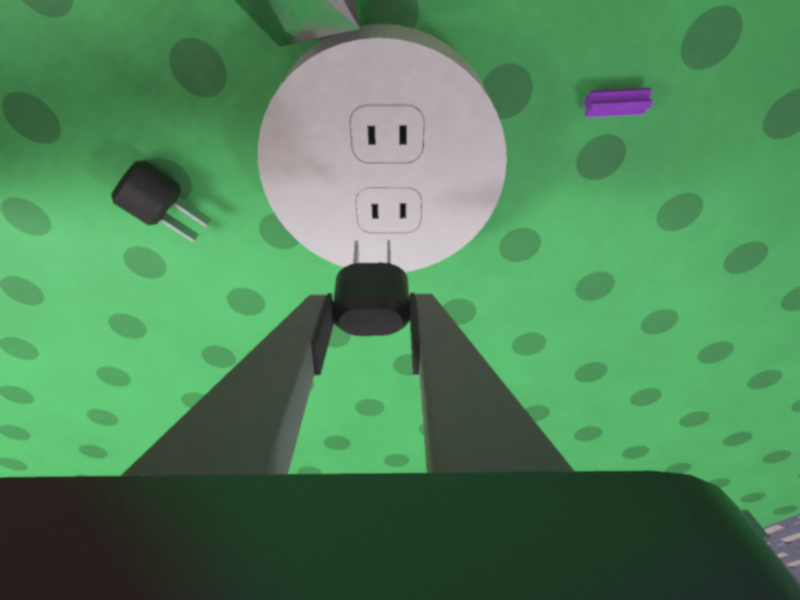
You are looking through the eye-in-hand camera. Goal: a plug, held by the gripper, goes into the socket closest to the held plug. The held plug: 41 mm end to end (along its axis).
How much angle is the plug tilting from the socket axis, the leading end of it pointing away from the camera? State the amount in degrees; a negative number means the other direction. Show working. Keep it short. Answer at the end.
If it were straight, the plug would be seen about 35° from end-on
It's seen about 39° from end-on
Its back end leans 39 - 35 = 4° away from the camera, so its leading end points toward the camera
=> -4

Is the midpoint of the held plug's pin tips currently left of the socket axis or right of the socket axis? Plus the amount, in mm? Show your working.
Leading end at (372, 246), socket at (389, 211)
Gap along the axis ≈ 31.0 mm
Pushed straight in, it lands at (375, 206)
Its miss has a component of 13.7 px left
Scale that way ≈ 2.21 px/mm
Offset = 13.7 / 2.21 = 6.2 mm
=> 6.2 mm left

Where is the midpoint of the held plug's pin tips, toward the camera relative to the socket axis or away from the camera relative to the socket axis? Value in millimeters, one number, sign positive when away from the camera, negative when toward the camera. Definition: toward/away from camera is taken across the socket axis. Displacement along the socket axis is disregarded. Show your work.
Leading end at (372, 246), socket at (389, 211)
Gap along the axis ≈ 31.0 mm
Pushed straight in, it lands at (375, 206)
Its miss has a component of 3.6 px toward the camera
Scale that way ≈ 1.95 px/mm
Offset = 3.6 / 1.95 = 1.8 mm
=> -1.8

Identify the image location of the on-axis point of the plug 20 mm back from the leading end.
(372, 280)

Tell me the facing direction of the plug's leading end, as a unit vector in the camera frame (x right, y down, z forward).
[-0.03, -0.72, 0.69]

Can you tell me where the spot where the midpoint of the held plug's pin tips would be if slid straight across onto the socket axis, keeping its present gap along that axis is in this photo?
(388, 250)

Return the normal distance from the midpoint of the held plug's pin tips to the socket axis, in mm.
6.5
